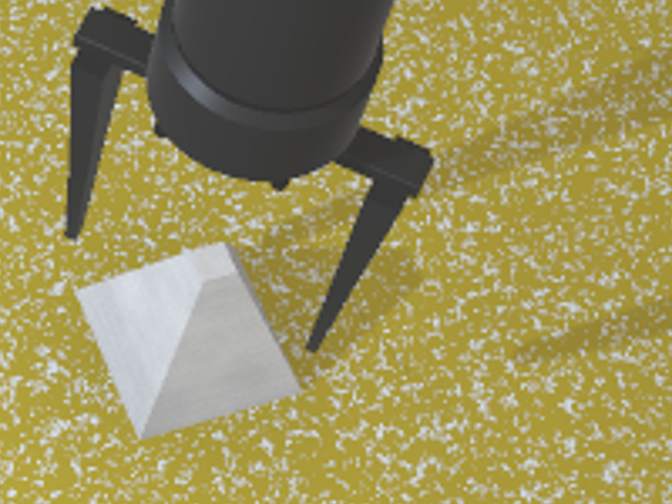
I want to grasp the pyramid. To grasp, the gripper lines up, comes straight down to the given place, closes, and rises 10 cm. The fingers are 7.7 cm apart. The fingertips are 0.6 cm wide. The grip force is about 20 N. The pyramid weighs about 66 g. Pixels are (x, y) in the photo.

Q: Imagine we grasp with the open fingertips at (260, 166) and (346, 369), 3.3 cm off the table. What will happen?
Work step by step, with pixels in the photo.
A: Way in: clear.
Between the pads: nothing. They close 1.6 cm to the side of it.
Answer: The fingers miss it, and close on air.
